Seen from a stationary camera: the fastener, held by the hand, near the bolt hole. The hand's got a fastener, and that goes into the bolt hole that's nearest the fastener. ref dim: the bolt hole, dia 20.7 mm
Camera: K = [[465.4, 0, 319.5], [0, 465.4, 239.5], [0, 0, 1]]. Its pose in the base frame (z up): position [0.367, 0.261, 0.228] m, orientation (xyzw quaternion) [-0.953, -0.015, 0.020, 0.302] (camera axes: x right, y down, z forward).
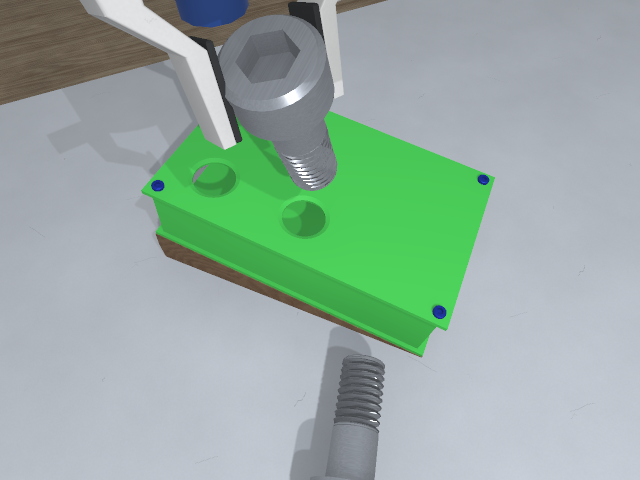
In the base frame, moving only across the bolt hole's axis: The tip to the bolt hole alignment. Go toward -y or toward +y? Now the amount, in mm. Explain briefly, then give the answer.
Move to the right ≈ -1.2 mm, along [0.99, -0.05, -0.14]
Move further from the camera ≈ 1.2 mm, along [0.06, 1.00, 0.05]
y: -1.2 × -0.05 + 1.2 × 1.0 = 1.3 mm
Final answer: +y, 1.3 mm
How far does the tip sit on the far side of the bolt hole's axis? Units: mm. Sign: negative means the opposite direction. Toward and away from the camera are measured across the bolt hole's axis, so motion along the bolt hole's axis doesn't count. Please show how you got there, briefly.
Tip at (313, 169), bolt hole at (304, 216)
Gap along the axis ≈ 35.6 mm
Pushed straight in, it lands at (306, 218)
Its miss has a component of 2.0 px nearer to the camera
Scale that way ≈ 1.76 px/mm
Offset = 2.0 / 1.76 = 1.1 mm
Final answer: -1.1
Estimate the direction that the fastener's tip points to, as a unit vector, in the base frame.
[0.13, 0.30, -0.94]
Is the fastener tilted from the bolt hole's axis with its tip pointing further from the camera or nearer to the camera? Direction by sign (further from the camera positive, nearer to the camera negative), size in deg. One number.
16
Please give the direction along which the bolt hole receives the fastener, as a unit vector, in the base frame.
[-0.14, 0.06, -0.99]
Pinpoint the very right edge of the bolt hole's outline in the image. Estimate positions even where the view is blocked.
(325, 219)
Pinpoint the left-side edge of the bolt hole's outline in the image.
(282, 213)
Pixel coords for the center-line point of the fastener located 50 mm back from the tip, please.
(283, 96)
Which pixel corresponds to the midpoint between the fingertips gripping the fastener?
(276, 115)
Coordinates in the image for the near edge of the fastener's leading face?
(312, 190)
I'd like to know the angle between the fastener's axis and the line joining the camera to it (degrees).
28°
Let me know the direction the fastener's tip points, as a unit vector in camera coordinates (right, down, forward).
[0.17, 0.30, 0.94]
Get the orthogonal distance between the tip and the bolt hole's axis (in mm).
1.7 mm
